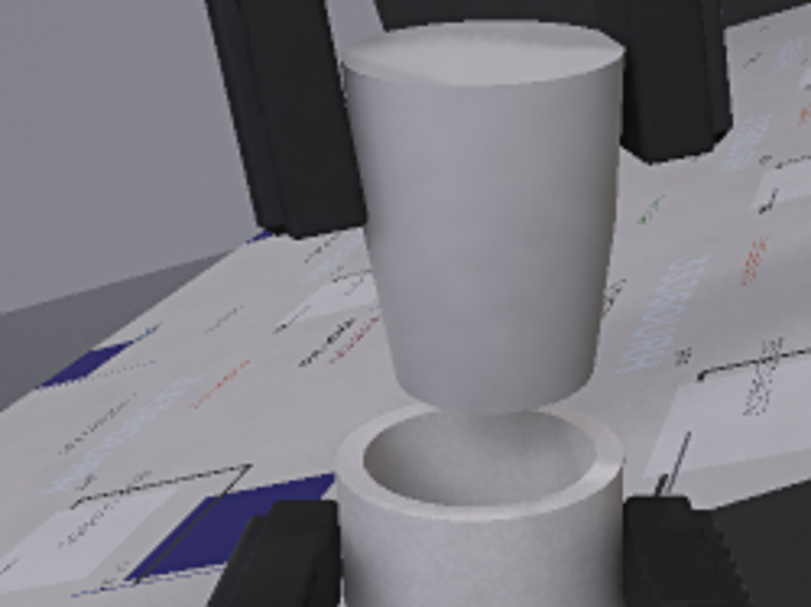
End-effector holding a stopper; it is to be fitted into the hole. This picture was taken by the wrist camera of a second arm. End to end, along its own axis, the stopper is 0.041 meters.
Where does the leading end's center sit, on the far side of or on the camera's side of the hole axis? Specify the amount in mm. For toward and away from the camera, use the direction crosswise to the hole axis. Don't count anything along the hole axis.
5.8 mm to the camera's side
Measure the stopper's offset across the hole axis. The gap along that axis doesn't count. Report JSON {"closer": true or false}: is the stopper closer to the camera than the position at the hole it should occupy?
{"closer": true}
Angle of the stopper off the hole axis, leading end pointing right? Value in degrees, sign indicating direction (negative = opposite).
1
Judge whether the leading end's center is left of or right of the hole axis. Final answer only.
right
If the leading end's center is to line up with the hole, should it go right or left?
left
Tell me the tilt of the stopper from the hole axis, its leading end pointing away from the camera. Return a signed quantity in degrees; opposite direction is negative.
5
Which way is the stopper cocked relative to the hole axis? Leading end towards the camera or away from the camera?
away
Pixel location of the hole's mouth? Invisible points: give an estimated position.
(479, 452)
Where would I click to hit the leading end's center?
(494, 366)
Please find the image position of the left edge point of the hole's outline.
(363, 455)
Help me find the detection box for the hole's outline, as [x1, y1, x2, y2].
[363, 406, 595, 506]
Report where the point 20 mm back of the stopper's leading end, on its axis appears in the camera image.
(489, 218)
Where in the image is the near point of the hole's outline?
(480, 506)
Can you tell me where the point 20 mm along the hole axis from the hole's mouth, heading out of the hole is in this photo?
(476, 312)
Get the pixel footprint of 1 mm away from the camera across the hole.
3.2
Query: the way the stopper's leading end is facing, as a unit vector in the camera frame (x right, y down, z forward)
[0.02, 0.92, 0.40]
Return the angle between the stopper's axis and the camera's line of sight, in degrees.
64
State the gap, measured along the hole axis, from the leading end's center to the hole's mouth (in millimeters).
14.7
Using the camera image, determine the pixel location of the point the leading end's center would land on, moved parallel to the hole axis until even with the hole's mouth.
(497, 470)
